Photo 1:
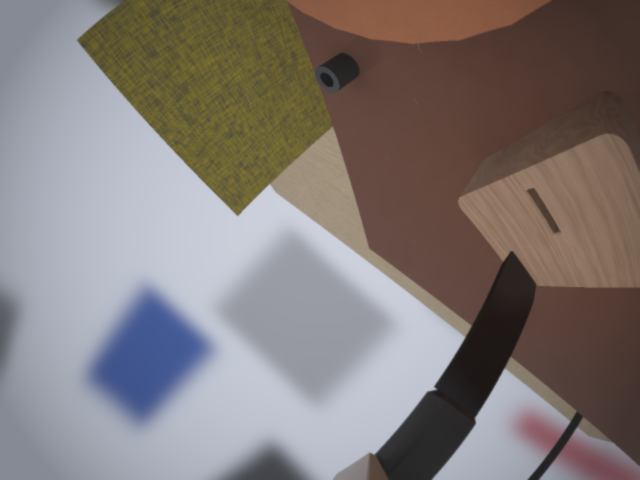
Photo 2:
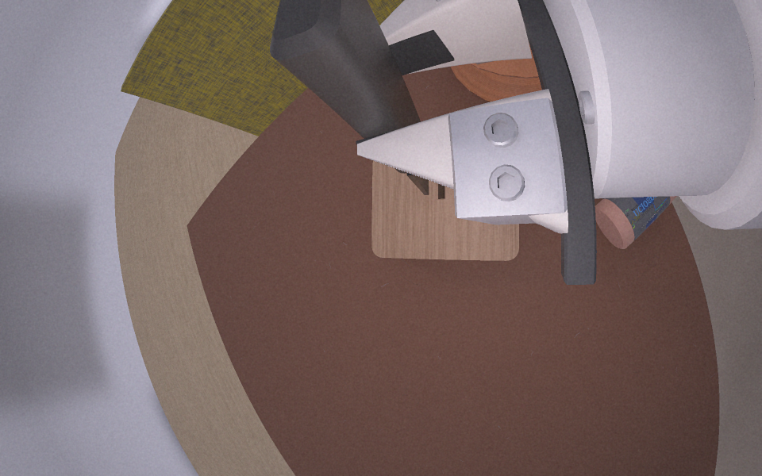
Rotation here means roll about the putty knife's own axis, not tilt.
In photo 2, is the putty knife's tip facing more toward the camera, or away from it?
away
